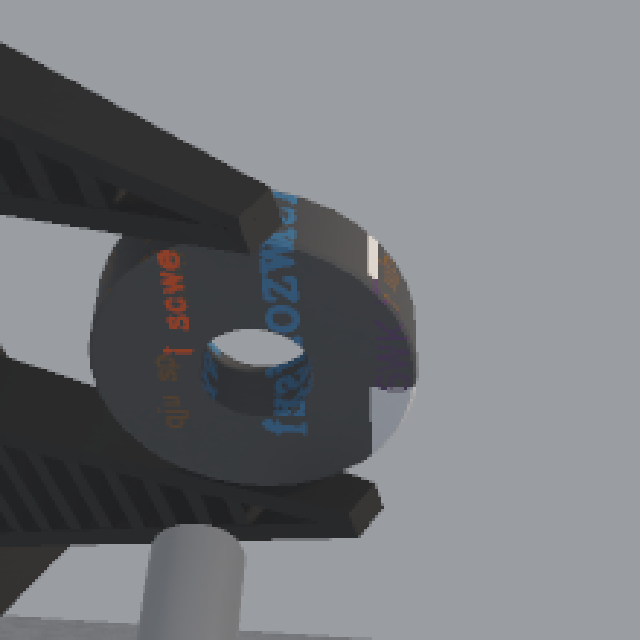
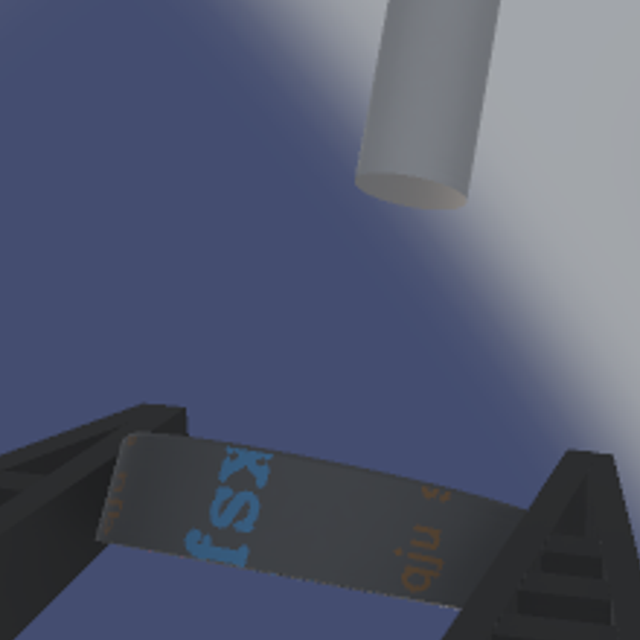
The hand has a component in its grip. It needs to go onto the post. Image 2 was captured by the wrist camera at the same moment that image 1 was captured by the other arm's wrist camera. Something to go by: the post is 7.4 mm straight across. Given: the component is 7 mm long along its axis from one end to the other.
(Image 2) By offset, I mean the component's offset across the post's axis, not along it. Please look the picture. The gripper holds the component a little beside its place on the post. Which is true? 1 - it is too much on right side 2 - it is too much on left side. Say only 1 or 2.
2
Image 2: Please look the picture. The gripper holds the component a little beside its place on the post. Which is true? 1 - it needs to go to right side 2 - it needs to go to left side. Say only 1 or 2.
1
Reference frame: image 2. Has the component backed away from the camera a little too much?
Yes
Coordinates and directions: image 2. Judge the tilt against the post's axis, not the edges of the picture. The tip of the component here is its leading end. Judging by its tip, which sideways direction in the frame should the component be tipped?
Left
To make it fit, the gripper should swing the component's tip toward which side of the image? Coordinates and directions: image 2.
Left
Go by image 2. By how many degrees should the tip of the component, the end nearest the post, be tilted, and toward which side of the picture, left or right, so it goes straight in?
3° to the left
